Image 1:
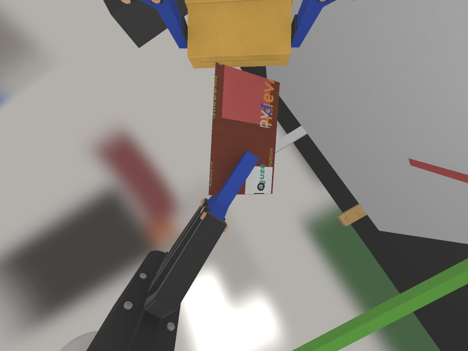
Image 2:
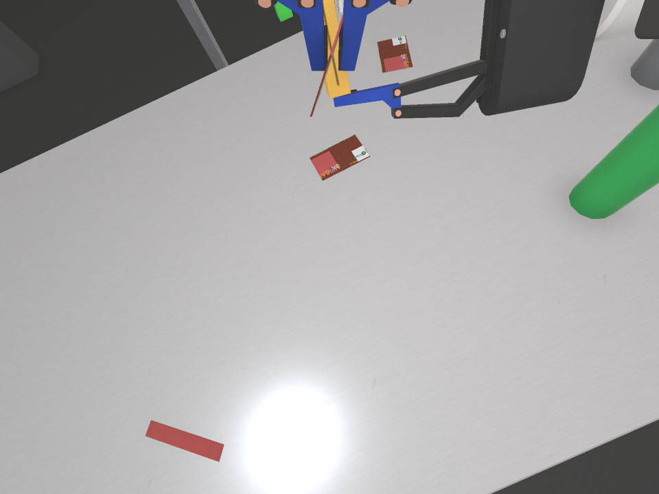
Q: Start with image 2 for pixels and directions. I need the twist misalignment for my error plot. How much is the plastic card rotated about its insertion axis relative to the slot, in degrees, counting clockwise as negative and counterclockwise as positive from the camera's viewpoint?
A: -35°
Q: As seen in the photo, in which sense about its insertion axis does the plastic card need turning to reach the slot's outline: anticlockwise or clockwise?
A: anticlockwise
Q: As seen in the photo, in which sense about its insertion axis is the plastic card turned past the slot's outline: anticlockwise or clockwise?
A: clockwise
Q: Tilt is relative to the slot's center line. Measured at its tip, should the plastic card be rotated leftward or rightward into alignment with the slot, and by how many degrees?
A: Leftward, 3°
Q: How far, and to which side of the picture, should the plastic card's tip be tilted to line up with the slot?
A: 3° to the left
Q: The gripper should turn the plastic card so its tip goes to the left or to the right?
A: So the tip goes to the left.
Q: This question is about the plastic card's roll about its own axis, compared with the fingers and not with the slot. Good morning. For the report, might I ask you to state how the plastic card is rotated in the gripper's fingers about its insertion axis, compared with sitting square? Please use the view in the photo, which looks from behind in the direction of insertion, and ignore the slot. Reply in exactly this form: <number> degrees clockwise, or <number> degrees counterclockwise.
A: 21 degrees clockwise
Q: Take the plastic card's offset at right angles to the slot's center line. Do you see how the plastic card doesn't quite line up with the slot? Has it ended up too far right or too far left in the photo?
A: It's ended up too far right.
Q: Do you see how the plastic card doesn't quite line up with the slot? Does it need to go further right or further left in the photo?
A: It needs to go further left.
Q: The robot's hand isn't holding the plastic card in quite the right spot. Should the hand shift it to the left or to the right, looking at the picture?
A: It should shift it to the left.
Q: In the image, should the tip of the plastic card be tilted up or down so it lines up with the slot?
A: up
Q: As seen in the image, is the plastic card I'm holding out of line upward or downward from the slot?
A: downward
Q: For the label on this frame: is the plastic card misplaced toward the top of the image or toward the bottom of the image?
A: Bottom
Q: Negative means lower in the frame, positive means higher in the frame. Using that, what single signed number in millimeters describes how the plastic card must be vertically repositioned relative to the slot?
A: +8.1 mm
